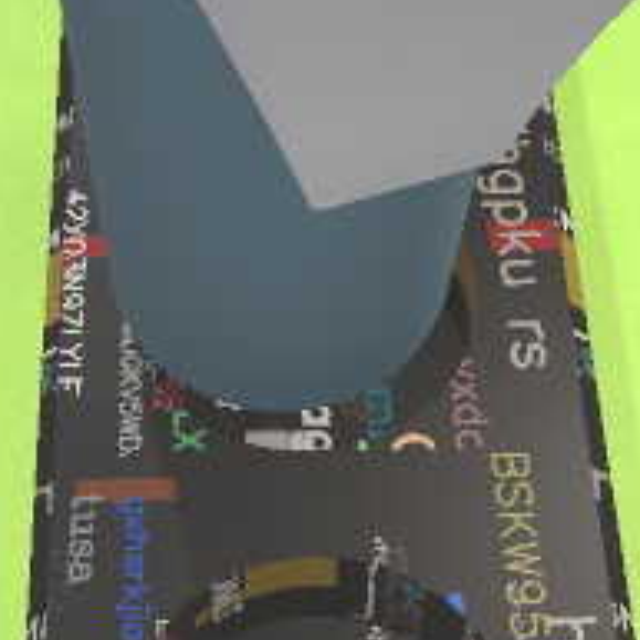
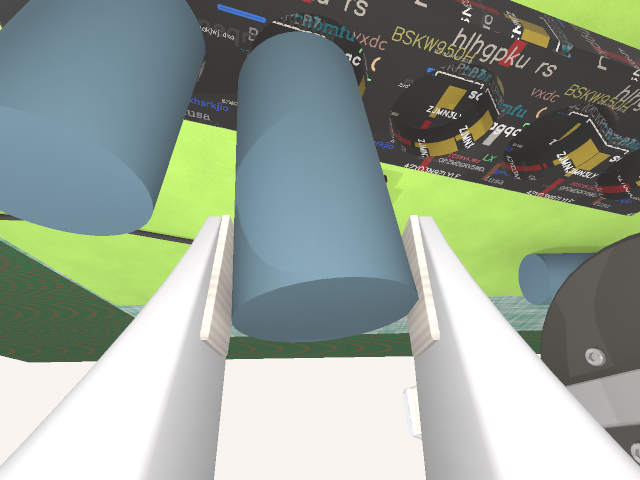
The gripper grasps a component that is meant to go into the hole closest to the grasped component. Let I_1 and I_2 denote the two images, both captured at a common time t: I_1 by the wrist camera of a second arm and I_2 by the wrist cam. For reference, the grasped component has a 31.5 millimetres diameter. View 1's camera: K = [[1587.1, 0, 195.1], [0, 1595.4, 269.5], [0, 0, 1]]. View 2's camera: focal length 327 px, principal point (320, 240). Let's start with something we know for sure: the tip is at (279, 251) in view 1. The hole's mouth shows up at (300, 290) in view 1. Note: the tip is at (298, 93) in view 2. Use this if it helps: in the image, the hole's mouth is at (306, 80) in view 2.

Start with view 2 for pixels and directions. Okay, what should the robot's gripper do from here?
Swing the component's back end 6 degrees left, pivoting on its tip. Move the component 0.2 cm right and 0.1 cm closer to the camera. Then slide it straight in.
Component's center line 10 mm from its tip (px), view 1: (281, 199)
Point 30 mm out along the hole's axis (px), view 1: (298, 88)
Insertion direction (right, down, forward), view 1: [0.06, 0.53, 0.84]
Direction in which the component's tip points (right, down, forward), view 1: [0.03, 0.44, 0.90]
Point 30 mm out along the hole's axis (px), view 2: (304, 160)
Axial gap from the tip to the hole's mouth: 0.4 cm
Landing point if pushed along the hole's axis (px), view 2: (298, 84)
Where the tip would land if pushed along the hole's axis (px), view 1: (280, 274)
